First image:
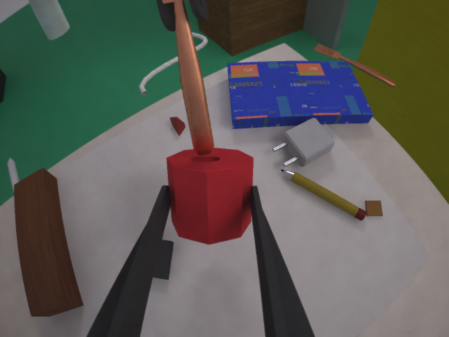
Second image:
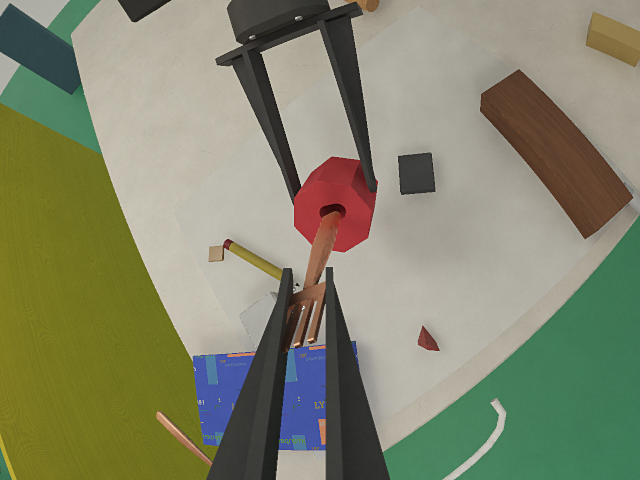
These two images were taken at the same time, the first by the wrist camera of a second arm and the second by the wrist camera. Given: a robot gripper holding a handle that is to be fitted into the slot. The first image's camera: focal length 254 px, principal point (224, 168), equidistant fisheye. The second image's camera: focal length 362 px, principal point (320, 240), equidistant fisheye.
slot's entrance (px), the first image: (205, 159)
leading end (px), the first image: (205, 153)
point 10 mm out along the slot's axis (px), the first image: (204, 143)
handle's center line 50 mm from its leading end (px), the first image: (190, 72)
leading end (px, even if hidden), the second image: (332, 215)
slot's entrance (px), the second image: (332, 212)
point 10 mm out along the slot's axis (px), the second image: (329, 220)
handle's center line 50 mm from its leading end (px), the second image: (322, 248)
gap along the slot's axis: 3.3 mm
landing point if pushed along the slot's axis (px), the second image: (333, 213)
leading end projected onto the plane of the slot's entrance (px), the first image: (205, 158)

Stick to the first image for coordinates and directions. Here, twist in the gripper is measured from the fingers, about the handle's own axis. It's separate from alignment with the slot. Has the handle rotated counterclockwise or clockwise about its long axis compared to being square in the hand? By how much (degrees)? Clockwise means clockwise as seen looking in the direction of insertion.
counterclockwise, 27°

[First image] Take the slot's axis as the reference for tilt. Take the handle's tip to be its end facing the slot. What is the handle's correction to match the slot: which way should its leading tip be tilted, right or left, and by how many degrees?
Left, 9 degrees

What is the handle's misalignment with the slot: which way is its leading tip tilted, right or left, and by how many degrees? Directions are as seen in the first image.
Right, 9 degrees

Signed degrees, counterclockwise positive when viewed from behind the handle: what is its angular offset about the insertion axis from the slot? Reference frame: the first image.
+10

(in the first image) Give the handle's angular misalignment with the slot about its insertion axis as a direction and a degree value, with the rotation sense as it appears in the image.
anticlockwise 10 deg

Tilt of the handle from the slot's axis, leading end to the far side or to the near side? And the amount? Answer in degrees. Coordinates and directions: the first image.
far side, 7°

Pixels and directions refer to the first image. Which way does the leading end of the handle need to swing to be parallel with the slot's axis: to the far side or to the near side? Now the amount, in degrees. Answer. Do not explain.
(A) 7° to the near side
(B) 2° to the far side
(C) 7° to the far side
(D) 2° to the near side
A

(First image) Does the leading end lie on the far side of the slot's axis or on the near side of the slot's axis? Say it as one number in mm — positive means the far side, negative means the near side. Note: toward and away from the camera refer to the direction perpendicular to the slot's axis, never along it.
0.7

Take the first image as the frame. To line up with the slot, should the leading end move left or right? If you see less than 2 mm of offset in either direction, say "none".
none

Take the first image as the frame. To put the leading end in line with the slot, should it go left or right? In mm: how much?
0.0 mm

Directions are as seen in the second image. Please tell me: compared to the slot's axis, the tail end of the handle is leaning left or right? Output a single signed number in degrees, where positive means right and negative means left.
2

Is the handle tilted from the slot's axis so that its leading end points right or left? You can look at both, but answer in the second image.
left
